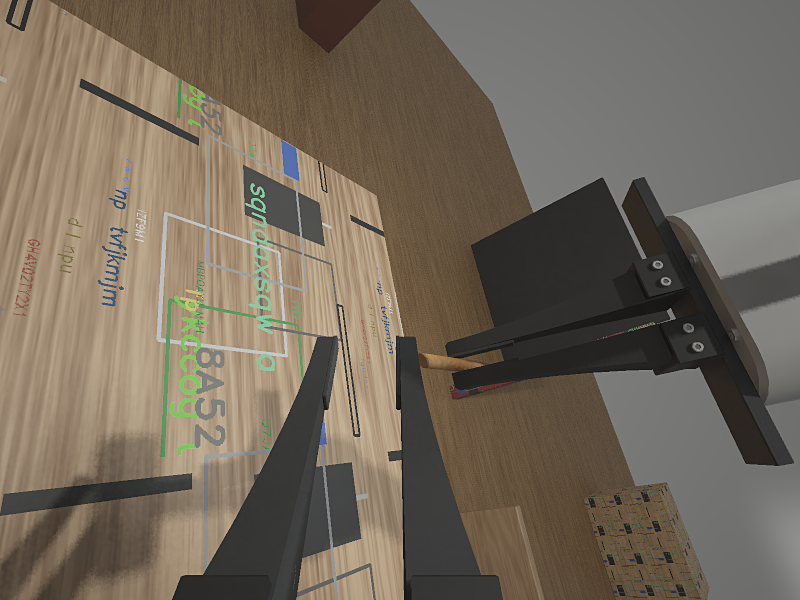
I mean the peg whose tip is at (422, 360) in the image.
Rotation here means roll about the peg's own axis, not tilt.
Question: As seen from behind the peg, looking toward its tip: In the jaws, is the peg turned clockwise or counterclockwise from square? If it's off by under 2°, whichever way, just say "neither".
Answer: clockwise
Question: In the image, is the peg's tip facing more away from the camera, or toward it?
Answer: toward
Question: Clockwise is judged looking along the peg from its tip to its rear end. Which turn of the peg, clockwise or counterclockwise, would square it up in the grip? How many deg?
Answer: clockwise, 29°
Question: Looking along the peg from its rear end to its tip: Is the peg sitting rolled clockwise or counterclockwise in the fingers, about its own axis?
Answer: clockwise
